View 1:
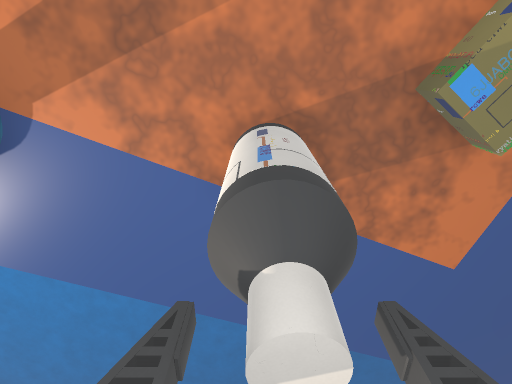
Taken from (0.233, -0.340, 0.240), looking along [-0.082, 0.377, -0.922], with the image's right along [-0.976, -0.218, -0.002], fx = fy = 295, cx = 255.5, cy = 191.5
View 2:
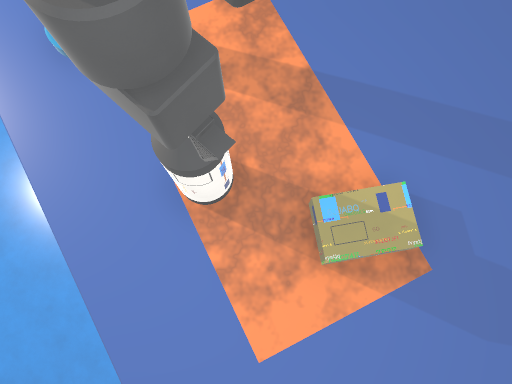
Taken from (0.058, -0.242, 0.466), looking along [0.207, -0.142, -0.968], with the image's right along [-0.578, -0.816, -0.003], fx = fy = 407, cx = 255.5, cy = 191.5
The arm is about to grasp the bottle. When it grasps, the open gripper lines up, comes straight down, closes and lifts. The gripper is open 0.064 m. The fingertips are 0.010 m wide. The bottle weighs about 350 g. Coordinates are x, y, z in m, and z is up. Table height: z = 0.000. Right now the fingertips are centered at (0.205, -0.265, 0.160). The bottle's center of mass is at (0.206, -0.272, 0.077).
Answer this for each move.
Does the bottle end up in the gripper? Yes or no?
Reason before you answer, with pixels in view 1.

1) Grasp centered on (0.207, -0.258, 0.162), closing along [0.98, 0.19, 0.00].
Open fingertips: (187, 328) and (366, 332)
Their height above the table: 0.162 m
Way in: clear.
The fingers overlap it by 0.025 m from their tips.
They meet a corner or a slope.
That's too steep for friction to hold.
Answer: No
